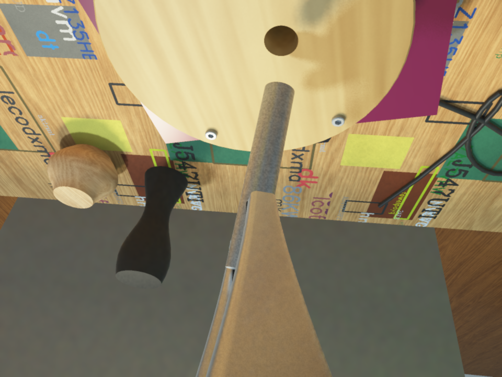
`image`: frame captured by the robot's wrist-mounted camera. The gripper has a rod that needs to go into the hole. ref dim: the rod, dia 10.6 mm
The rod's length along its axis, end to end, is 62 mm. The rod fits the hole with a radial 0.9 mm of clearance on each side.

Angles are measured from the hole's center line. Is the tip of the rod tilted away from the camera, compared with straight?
No
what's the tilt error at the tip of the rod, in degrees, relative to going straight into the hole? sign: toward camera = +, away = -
+19°
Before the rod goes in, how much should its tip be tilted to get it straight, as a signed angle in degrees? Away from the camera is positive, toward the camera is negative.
+19°
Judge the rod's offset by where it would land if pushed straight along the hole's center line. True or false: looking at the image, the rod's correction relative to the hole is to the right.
False
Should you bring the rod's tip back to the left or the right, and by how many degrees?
The left, 6°
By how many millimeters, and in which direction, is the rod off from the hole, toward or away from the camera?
7 mm away from the camera
